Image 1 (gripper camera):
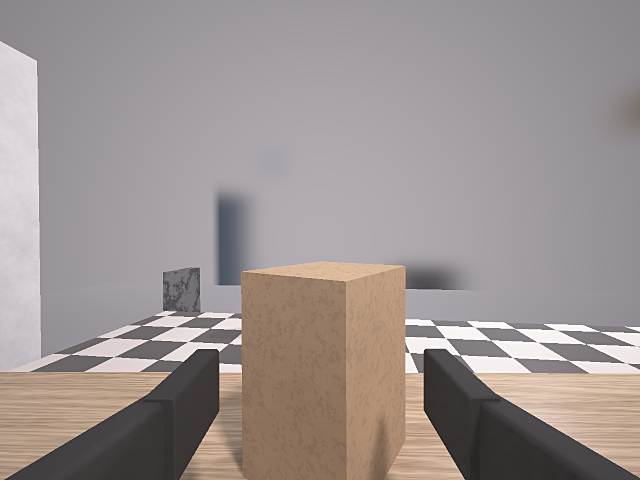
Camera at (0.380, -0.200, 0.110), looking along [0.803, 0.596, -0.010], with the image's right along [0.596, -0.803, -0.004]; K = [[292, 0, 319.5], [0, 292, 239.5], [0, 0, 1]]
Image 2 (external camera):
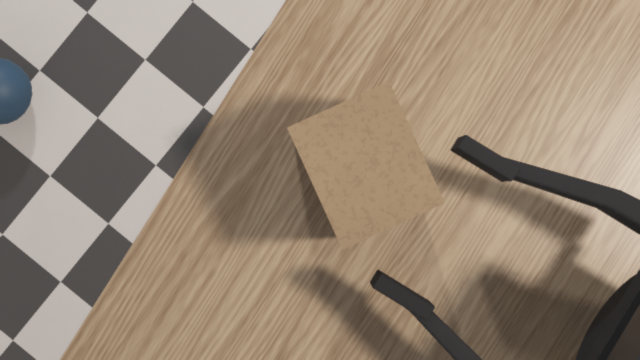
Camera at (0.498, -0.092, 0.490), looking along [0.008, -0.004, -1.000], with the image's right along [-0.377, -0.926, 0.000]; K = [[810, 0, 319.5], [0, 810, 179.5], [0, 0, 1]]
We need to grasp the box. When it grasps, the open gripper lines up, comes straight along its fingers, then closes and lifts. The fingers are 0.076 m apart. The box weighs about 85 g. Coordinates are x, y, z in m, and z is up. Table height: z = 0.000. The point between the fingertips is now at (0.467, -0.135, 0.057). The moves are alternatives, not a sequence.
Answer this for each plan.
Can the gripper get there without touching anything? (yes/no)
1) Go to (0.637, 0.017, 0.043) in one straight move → no
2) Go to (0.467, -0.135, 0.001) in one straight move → no
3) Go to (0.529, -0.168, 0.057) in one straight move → no
